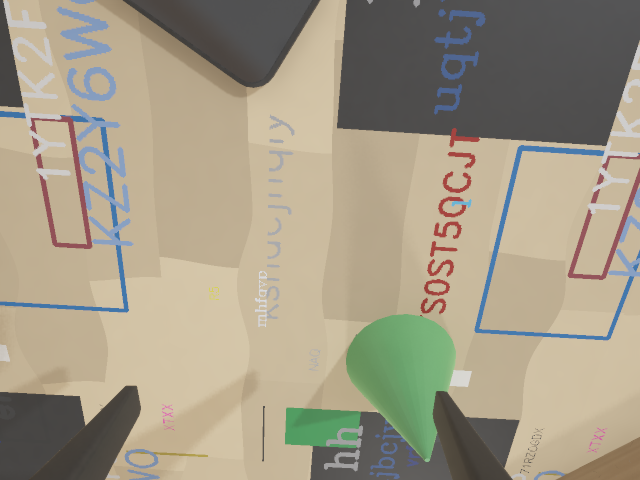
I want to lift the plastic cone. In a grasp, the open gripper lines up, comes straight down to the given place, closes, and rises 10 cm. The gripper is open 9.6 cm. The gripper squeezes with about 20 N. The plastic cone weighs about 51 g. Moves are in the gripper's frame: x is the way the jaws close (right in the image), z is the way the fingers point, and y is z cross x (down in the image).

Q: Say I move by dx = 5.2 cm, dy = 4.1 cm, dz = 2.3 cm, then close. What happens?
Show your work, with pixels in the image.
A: Open fingertips: (303, 439) and (535, 443)
Their height above the table: 5.4 cm
Way in: clear.
The fingers overlap it by 0.7 cm from their tips.
Width at the pads: 0.8 cm
Once gripped, the pads press on it about 25° from head-on.
Weight: about 51 g
Center of mass: (406, 381), 0.0 cm horizontally from the middle of where it's gripped
The pads can hold that.
Answer: It's held firmly, and lifts cleanly.
